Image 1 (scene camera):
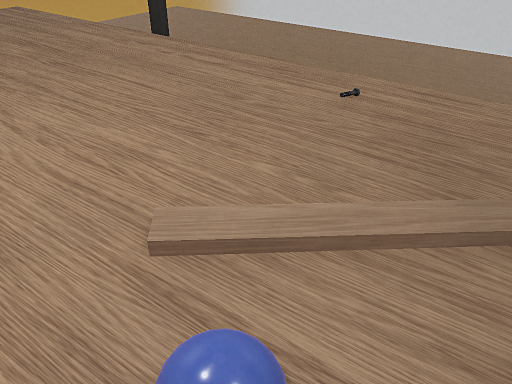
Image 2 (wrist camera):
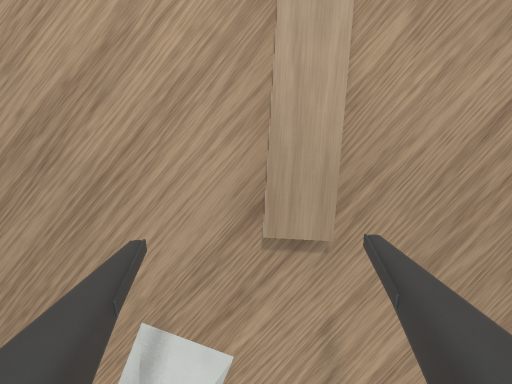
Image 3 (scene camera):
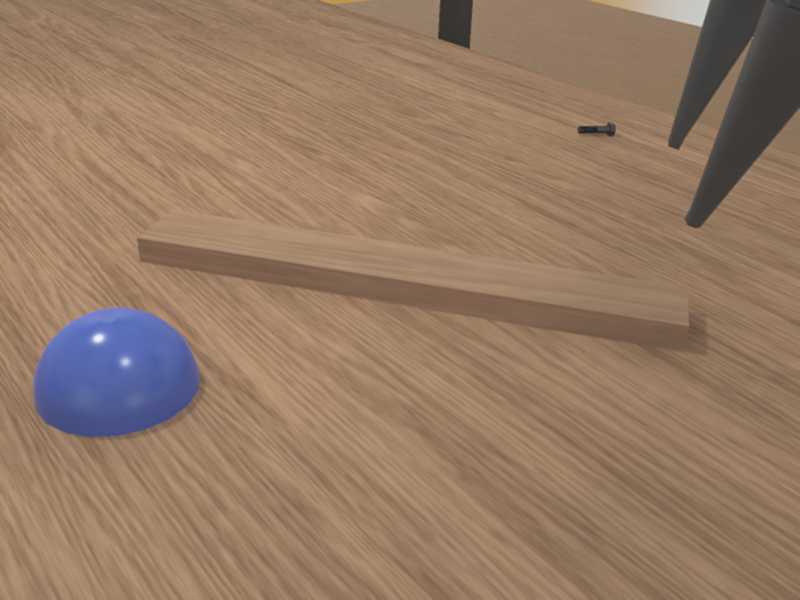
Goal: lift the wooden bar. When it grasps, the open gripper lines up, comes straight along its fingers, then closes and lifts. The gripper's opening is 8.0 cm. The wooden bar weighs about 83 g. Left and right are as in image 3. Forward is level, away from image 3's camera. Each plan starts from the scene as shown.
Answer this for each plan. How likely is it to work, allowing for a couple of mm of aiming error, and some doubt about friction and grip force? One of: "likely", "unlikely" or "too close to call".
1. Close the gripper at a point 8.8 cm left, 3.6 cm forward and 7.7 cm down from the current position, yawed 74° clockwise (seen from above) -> unlikely
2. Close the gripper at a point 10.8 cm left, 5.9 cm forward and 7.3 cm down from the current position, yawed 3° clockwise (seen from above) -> likely
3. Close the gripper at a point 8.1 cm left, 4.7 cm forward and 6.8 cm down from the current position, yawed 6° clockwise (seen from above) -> too close to call
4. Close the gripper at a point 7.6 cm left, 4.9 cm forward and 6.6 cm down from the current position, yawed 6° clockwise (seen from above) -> unlikely
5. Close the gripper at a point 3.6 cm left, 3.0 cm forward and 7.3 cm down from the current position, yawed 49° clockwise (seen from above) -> unlikely
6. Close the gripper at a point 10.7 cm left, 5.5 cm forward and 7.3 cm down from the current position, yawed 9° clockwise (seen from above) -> likely
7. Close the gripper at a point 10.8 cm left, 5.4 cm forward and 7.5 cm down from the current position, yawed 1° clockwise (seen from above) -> likely
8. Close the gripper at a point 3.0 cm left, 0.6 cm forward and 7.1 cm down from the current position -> unlikely
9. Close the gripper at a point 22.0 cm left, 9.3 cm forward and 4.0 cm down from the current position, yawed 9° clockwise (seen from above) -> unlikely
